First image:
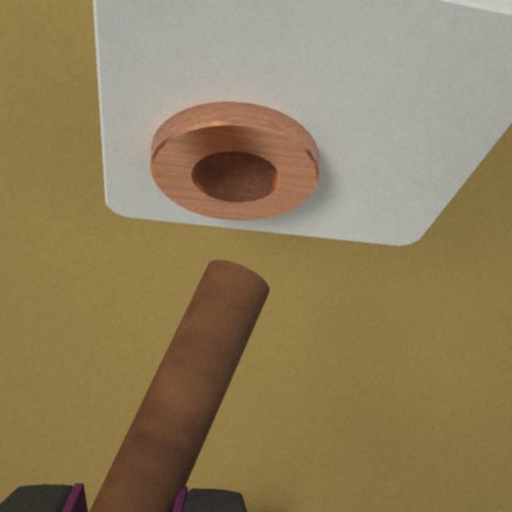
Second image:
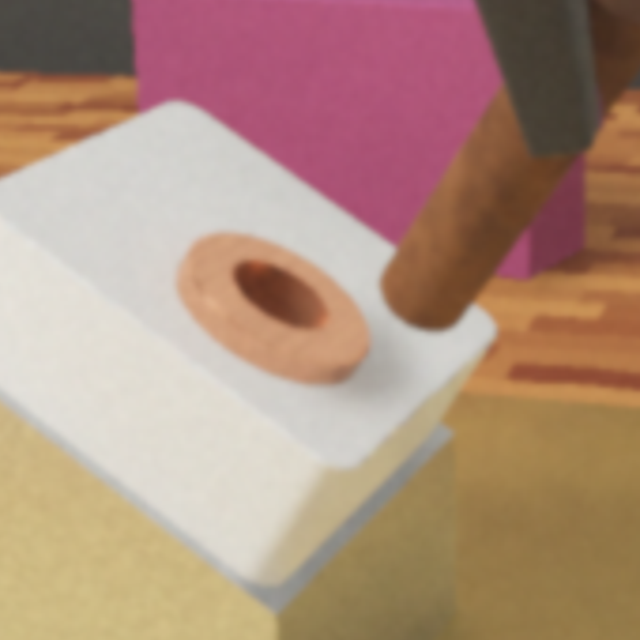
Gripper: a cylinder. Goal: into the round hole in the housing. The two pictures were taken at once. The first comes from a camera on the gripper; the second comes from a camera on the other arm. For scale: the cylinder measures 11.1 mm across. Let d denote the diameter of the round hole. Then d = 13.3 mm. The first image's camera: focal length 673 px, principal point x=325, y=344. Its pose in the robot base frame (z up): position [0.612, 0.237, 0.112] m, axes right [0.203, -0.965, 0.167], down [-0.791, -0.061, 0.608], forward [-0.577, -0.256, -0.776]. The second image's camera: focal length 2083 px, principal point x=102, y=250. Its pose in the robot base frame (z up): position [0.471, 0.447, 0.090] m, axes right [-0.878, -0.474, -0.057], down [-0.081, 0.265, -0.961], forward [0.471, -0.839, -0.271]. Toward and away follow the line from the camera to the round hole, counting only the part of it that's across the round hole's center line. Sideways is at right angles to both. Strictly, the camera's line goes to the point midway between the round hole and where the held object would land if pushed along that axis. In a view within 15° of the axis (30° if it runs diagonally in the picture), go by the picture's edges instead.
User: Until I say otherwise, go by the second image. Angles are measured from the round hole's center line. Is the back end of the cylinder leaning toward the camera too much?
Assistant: Yes
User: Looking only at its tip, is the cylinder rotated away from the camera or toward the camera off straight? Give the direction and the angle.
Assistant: Away from the camera, 22°
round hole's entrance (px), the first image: x=235, y=178
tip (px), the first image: x=238, y=279
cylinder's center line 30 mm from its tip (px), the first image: x=162, y=446
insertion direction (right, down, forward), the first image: [-0.03, -0.94, 0.35]
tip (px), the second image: x=422, y=294
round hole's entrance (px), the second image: x=280, y=294
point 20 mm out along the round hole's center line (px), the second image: x=359, y=164
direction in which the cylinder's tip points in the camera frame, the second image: [-0.27, 0.58, 0.77]
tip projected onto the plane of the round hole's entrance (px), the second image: x=382, y=356
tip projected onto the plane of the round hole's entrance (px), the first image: x=239, y=227
